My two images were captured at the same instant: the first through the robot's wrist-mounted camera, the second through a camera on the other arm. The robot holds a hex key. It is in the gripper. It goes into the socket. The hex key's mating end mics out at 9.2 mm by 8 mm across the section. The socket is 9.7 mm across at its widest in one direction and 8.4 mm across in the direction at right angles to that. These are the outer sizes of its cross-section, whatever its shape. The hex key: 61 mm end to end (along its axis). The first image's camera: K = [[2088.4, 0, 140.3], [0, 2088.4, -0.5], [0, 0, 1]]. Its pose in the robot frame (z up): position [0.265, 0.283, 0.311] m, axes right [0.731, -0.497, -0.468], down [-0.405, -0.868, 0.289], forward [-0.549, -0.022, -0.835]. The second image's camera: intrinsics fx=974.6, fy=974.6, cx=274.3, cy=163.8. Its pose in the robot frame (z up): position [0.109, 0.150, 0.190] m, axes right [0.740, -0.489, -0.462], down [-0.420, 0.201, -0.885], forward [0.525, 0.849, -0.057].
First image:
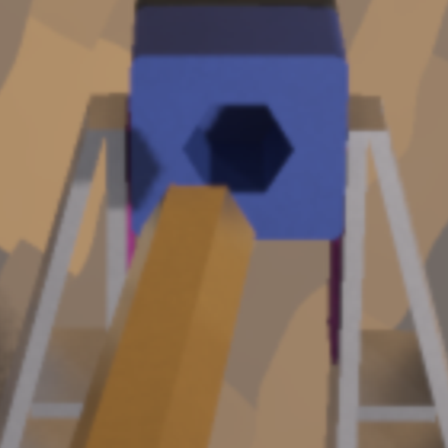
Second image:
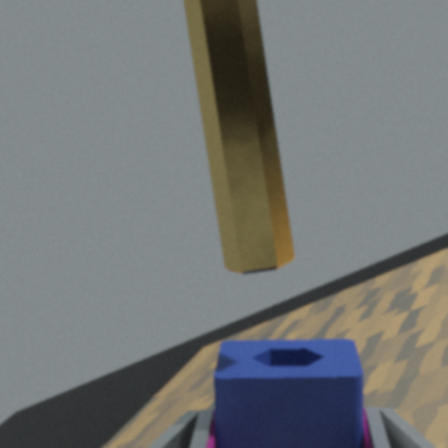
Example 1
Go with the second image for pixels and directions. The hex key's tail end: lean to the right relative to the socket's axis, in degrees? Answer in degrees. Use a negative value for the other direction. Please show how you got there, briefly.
Tip at (260, 266)
30 mm back along its center line: (225, 35)
If it were straight, that would be at (256, 33)
The difference has a component of 30.6 px to the left
At about 7.89 px/mm, that's 30.6 / 7.89 = 3.9 mm
Its tail end leans asin(3.9 / 30) = 7° that way, so its tip points to the right
Answer: -7
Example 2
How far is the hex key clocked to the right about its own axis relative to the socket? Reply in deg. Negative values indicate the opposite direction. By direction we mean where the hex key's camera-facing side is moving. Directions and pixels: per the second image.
1
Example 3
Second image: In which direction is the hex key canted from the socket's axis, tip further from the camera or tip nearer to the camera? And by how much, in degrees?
further, 1°
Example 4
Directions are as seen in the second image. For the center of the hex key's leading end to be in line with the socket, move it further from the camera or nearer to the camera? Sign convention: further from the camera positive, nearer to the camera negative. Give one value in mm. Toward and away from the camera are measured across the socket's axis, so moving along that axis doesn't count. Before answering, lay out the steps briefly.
The second image: tip at (260, 266), socket at (288, 357)
The first image: tip at (199, 227), socket at (238, 149)
Let g be the gap along the axis, d the offset away from the second image's camera, and s the offset to the right in the second image
s ≈ -3.4 mm
In the second image it looks 11.6 mm out along the axis: 0.96 g + 0.28 d = 11.6
In the first image it looks 6.2 mm out along the axis: 0.41 g - 0.91 d + 0.04 s = 6.2
Solving: g = 12.5 mm, d = -1.3 mm
Answer: 1.3
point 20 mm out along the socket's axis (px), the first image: (243, 255)
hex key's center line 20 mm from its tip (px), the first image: (164, 352)
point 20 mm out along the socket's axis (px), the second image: (285, 207)
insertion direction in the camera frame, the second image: [0.02, 1.00, 0.09]
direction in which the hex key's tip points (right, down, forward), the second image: [0.15, 0.98, 0.10]
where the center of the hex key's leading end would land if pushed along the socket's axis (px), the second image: (262, 360)
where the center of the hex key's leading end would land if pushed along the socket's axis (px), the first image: (199, 163)
